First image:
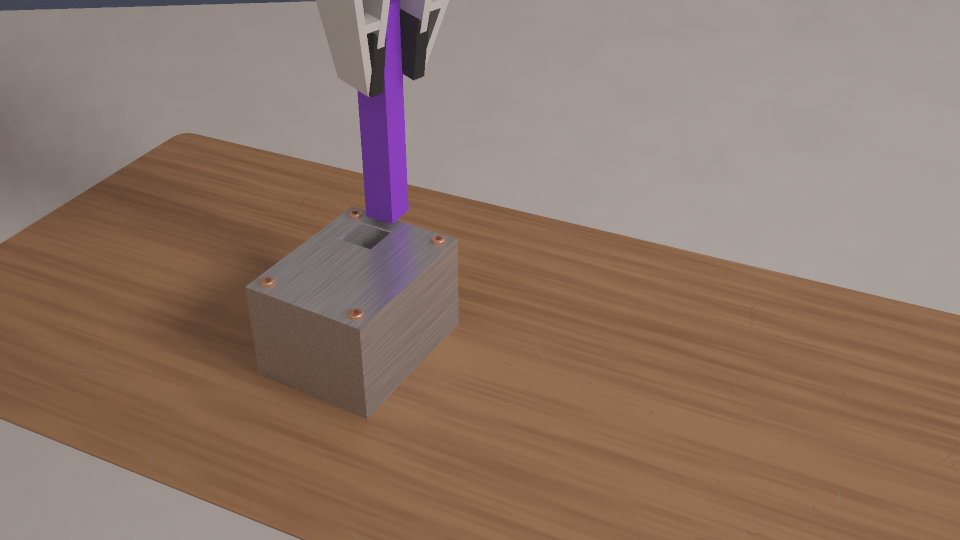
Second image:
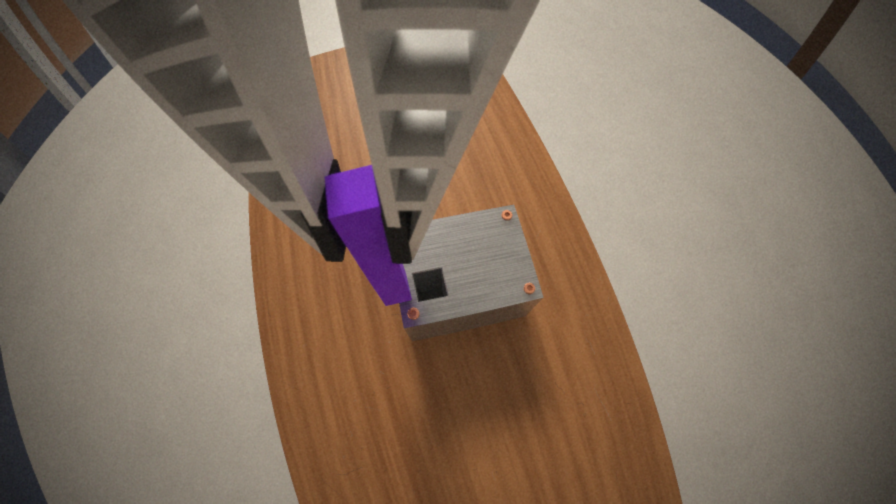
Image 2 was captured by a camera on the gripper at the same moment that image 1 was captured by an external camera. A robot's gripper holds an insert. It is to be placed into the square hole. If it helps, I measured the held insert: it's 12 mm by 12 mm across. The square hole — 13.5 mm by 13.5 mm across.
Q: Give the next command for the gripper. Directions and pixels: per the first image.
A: Move the insert 9 mm left and 12 mm toward the camera. Then push it straight in.
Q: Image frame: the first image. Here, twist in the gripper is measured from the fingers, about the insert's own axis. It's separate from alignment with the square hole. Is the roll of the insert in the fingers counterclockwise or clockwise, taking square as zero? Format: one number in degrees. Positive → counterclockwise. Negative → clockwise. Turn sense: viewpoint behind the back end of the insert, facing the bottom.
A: 16
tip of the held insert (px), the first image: (387, 213)
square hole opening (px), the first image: (365, 235)
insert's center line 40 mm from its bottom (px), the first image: (382, 120)
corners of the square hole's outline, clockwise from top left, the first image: (340, 238), (361, 222), (390, 231), (370, 248)
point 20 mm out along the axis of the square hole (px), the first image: (362, 189)
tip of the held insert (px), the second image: (396, 290)
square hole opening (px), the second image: (429, 284)
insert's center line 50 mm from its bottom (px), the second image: (375, 247)
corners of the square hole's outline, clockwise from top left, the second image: (412, 273), (441, 267), (447, 295), (418, 301)
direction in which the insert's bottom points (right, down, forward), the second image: [0.00, 0.37, 0.93]
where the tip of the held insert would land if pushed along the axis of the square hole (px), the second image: (396, 291)
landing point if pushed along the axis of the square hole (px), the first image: (387, 217)
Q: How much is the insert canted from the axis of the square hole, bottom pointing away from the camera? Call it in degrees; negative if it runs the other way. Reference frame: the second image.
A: 0
